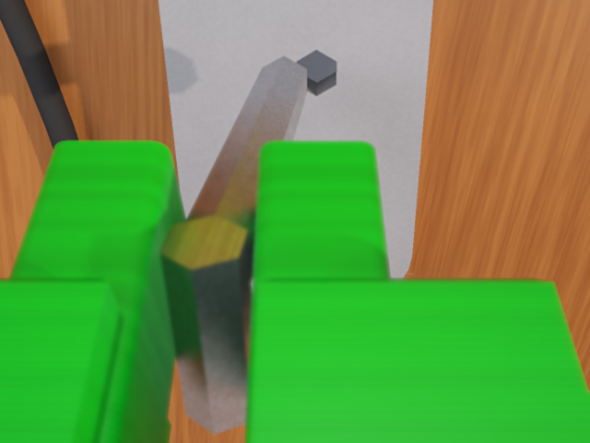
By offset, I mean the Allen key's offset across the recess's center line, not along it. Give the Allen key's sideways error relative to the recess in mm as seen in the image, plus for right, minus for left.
-5.5 mm
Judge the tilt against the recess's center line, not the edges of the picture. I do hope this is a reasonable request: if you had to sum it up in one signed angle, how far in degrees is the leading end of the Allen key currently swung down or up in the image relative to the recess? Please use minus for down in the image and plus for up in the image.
+7°
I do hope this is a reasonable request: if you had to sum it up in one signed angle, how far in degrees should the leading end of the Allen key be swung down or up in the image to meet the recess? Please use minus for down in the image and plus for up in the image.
-7°
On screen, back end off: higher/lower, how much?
Lower, 7°
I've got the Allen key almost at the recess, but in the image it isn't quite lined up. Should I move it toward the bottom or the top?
bottom
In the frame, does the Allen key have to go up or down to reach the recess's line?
It has to go down in the frame.
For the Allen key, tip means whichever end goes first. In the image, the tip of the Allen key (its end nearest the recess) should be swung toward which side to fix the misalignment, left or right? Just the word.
left
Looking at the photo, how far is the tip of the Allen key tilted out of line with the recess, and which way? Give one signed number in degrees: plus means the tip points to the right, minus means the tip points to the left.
5°
